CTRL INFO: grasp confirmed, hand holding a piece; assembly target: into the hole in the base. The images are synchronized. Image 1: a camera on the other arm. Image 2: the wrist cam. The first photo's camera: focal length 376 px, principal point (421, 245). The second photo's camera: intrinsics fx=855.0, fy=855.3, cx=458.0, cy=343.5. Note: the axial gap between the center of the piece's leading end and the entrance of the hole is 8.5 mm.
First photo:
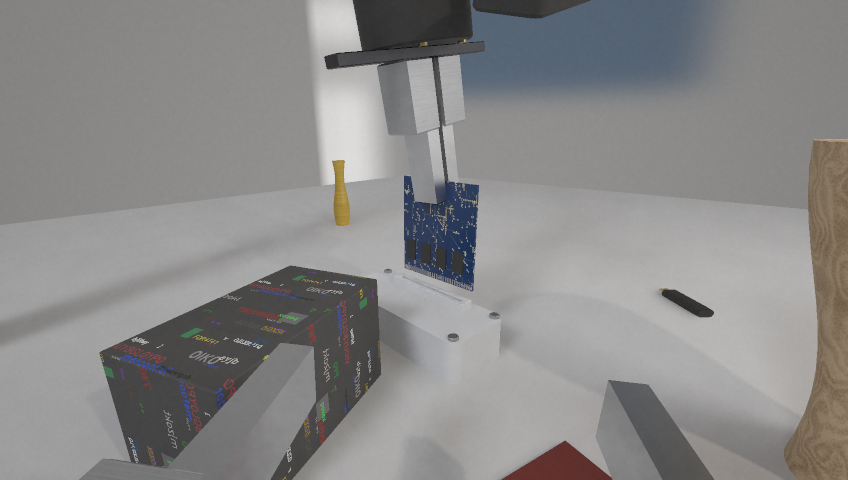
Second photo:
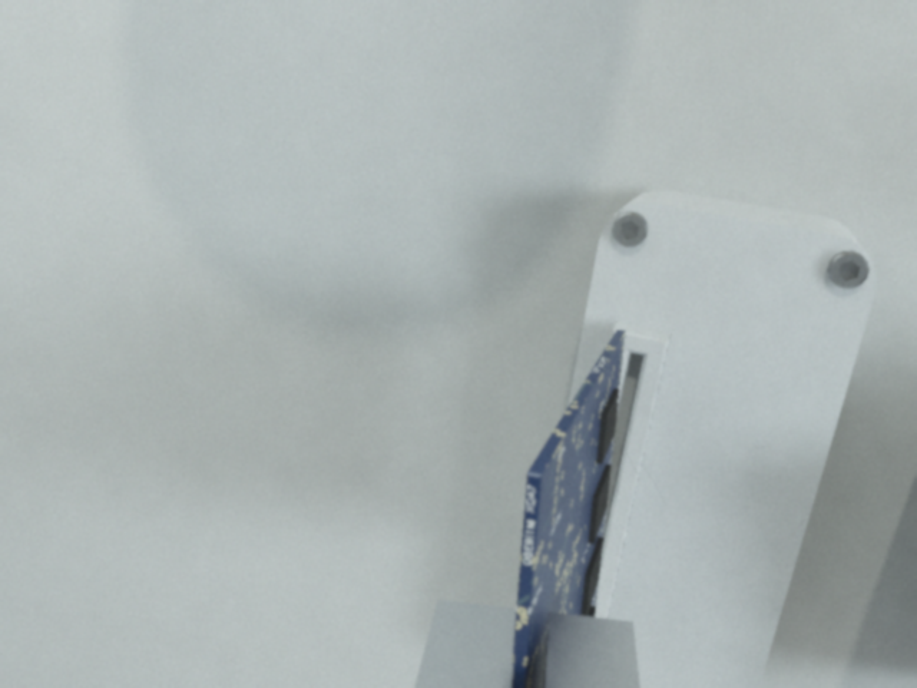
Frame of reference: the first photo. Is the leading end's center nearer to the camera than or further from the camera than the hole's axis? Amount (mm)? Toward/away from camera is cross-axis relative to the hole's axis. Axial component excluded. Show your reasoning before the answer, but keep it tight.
The first photo: leading end at (436, 278), hole at (429, 287)
The second photo: leading end at (604, 488), hole at (605, 502)
Let g be the gap along the axis, d the offset away from the first photo's camera, and s the offset to the right in the first photo
s ≈ 4.9 mm
In the first photo it looks 5.8 mm out along the axis: 0.92 g + 0.39 d = 5.8
In the second photo it looks -0.9 mm across the axis (right is positive): -0.6 d - 0.8 s = -0.9
Solving: g = 8.4 mm, d = -5.0 mm
Answer: Nearer, 5.0 mm

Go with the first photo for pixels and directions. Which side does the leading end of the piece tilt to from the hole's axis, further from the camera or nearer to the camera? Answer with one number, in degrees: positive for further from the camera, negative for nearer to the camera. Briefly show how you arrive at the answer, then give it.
If it were straight, the piece would be seen about 68° from end-on
It's seen about 67° from end-on
Its back end leans 68 - 67 = 1° nearer to the camera, so its leading end points further from the camera
Answer: 1

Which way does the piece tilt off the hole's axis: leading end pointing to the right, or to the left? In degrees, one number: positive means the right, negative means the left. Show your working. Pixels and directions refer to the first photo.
Leading end at (436, 278)
50 mm back along its center line: (437, 209)
If it were straight, that would be at (436, 209)
The difference has a component of 1.2 px to the right
At about 1.49 px/mm, that's 1.2 / 1.49 = 0.8 mm
Its back end leans asin(0.8 / 50) = 1° that way, so its leading end points to the left
Answer: -1

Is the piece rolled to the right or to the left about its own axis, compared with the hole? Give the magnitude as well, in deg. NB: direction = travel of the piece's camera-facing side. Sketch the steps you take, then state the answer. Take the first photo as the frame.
Across its leading end, its midline runs from (406, 268) to (471, 290)
Matched to the hole, that would run from (408, 267) to (468, 292)
So it's rolled about 5° to the right
Answer: Right, 5°
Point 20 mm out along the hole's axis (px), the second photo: (587, 549)
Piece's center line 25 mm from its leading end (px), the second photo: (581, 548)
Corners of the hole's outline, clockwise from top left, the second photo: (628, 352), (643, 356), (583, 636), (570, 632)
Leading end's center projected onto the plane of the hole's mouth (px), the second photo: (611, 471)
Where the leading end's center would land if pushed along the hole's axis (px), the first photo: (436, 289)
